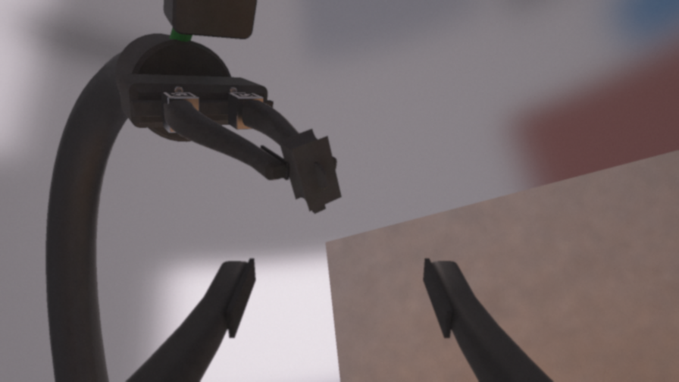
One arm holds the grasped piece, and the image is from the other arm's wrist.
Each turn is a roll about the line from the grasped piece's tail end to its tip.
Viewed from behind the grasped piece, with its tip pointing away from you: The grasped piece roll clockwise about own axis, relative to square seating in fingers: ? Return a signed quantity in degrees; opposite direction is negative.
18
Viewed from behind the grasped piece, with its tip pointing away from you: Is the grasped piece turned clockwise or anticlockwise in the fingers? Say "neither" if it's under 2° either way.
clockwise
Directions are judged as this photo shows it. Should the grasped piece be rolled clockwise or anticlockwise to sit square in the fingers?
clockwise
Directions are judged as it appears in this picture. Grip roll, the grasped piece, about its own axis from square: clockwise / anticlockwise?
anticlockwise
